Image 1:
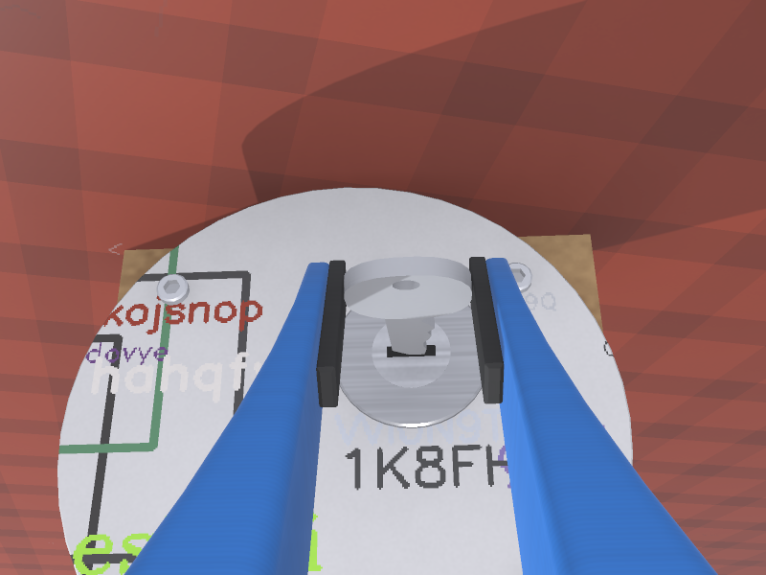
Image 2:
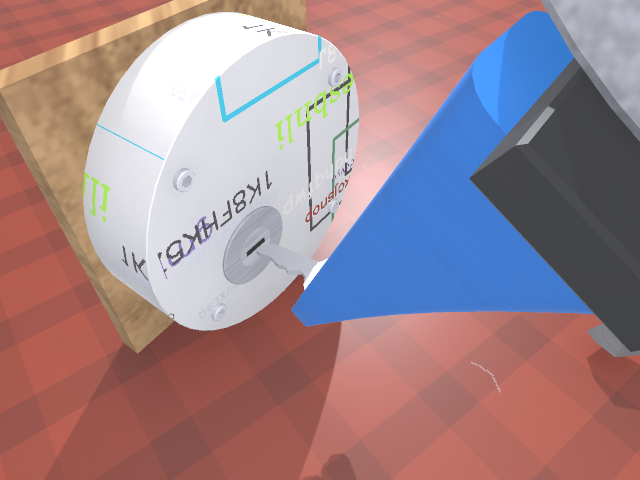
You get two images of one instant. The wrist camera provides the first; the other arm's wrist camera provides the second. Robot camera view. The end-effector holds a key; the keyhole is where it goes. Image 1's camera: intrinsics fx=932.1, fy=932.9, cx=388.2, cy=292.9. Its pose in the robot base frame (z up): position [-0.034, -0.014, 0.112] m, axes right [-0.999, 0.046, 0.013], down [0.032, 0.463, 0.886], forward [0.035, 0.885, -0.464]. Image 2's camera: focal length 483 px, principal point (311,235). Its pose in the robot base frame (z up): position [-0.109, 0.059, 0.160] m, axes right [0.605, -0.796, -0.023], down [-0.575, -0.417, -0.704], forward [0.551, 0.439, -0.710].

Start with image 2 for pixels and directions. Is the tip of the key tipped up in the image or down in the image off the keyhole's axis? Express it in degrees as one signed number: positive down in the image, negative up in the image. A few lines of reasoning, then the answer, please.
Tip at (259,250)
20 mm back along its center line: (306,270)
If it were straight, that would be at (306,277)
The difference has a component of 6.0 px up in the image
At about 3.17 px/mm, that's 6.0 / 3.17 = 1.9 mm
Its rear end leans asin(1.9 / 20) = 5° that way, so its tip points down in the image
Answer: 5
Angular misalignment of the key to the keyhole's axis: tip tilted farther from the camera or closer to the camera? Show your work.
If it were straight, the key would be seen about 59° from end-on
It's seen about 54° from end-on
Its rear end leans 59 - 54 = 5° closer to the camera, so its tip points farther from the camera
Answer: Farther
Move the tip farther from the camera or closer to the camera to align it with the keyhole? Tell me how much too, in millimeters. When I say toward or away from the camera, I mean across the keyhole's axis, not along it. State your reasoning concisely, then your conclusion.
Image 2: tip at (259,250), keyhole at (255,246)
Image 1: tip at (417,349), keyhole at (411,351)
Let g be the gap along the axis, d the offset away from image 2's camera, and s the offset downward in image 2
s ≈ 0.5 mm
In image 2 it looks 1.5 mm out along the axis: 0.86 g + 0.52 d = 1.5
In image 1 it looks 0.2 mm out along the axis: 0.41 g + 0.78 d + 0.47 s = 0.2
Solving: g = 2.6 mm, d = -1.4 mm
Answer: 1.4 mm farther
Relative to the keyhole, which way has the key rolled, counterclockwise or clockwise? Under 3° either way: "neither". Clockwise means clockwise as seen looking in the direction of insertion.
neither
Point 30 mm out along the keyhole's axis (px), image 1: (406,273)
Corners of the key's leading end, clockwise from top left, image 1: (409,345), (424,344), (424,354), (410,354)
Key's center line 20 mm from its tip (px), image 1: (411,314)
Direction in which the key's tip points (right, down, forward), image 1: [0.07, 0.34, 0.94]
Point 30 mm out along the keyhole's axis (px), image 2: (327,287)
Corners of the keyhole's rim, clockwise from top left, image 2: (246,252), (264,236), (264,241), (247,256)
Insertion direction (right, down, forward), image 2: [-0.80, -0.42, 0.44]
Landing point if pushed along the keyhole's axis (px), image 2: (253,246)
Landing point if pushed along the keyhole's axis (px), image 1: (417,355)
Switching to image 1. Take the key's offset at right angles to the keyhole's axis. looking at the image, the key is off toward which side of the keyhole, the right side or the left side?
the right side
